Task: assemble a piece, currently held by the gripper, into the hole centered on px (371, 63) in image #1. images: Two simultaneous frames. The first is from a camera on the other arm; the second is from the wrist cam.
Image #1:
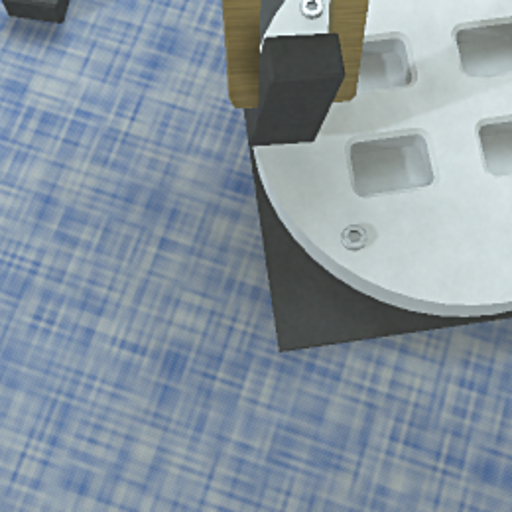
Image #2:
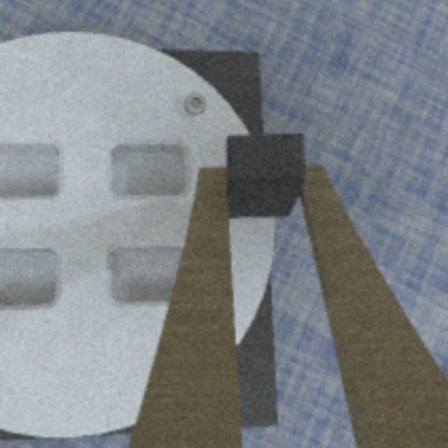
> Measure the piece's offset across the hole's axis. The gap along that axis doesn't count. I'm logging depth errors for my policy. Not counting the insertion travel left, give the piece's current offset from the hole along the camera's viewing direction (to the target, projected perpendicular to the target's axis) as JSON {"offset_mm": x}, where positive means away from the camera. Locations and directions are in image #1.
{"offset_mm": -26}
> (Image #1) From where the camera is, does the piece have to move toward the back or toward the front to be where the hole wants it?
back
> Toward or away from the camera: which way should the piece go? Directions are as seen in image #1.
Away from the camera
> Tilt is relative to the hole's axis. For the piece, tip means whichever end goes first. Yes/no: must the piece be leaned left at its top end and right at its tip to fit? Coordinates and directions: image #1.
yes
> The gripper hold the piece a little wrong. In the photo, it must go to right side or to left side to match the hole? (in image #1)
Right side
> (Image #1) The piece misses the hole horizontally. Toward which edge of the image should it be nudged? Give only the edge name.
right
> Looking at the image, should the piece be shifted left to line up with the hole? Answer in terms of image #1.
No
